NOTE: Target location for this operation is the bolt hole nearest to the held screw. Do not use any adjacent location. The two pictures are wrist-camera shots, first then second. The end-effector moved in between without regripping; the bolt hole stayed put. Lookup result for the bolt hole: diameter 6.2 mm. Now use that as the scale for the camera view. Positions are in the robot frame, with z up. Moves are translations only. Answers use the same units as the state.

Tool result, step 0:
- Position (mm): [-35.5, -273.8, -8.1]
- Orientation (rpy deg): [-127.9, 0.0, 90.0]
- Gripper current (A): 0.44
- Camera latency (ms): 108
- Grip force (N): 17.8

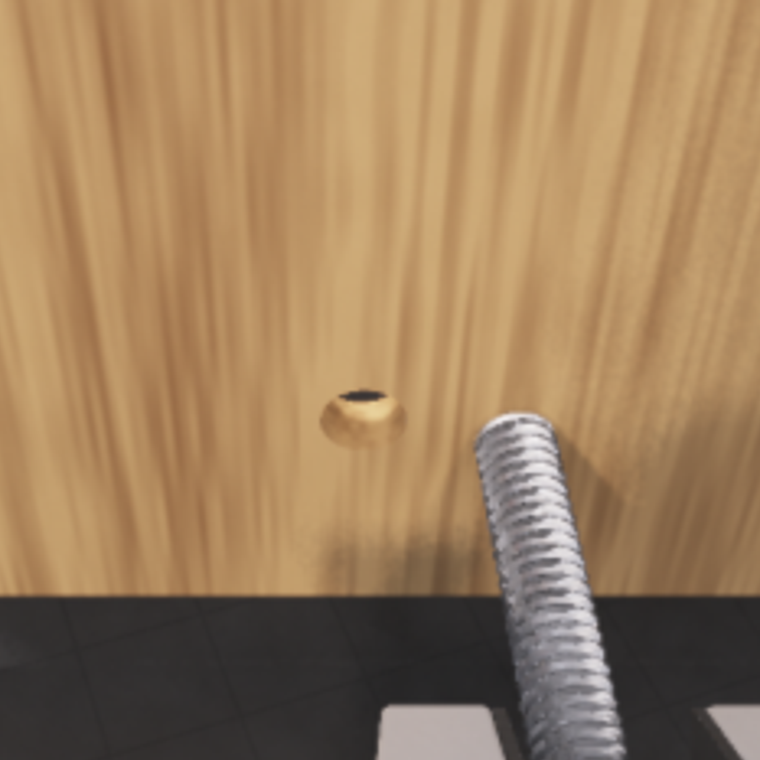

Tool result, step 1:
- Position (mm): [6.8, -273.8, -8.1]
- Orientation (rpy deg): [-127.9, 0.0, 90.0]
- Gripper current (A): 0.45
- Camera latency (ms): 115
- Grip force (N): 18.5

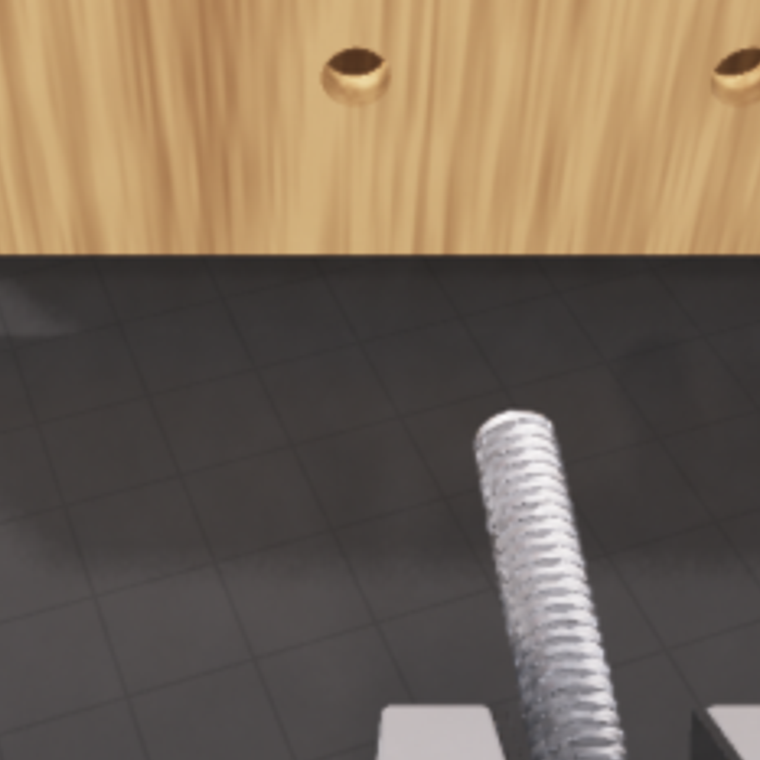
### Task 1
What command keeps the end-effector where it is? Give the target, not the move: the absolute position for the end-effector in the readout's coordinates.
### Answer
[6.8, -273.8, -8.1]

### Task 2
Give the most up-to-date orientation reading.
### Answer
[-127.9, 0.0, 90.0]
